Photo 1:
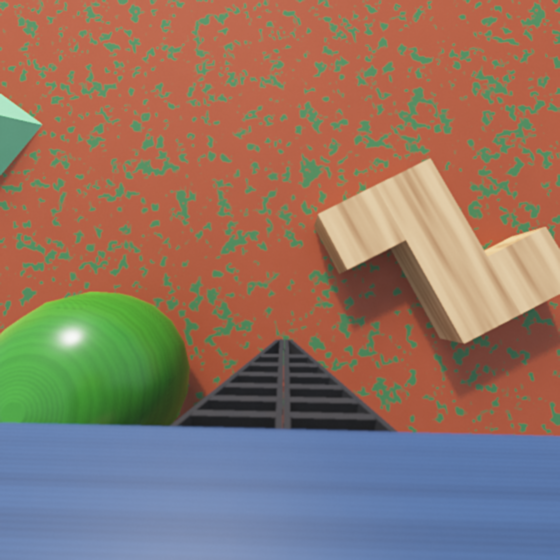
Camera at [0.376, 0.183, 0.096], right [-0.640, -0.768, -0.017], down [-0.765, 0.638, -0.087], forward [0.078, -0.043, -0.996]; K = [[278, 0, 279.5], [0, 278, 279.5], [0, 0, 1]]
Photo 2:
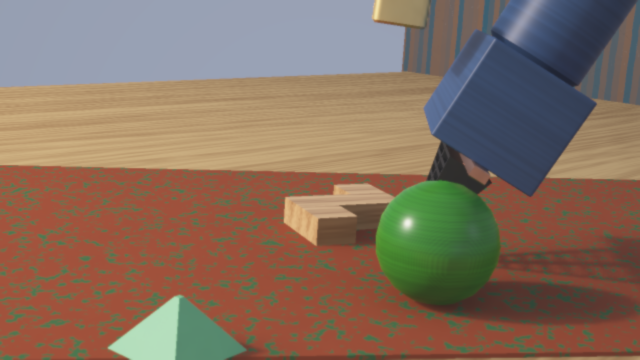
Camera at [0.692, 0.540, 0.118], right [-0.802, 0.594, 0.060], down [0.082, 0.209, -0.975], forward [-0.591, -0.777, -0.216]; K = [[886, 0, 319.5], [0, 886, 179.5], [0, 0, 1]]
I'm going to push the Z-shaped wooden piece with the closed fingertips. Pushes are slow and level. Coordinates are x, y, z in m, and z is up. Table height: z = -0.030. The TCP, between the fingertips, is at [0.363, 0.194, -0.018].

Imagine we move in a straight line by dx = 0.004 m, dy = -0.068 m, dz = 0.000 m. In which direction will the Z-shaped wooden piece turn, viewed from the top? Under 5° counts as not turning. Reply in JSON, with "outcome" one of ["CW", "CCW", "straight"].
{"outcome": "CW"}

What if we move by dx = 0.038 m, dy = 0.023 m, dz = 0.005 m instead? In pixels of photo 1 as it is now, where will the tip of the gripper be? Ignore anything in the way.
[175, 309]

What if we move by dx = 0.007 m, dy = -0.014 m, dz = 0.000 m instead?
[299, 311]

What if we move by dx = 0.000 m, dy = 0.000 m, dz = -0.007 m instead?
[284, 343]
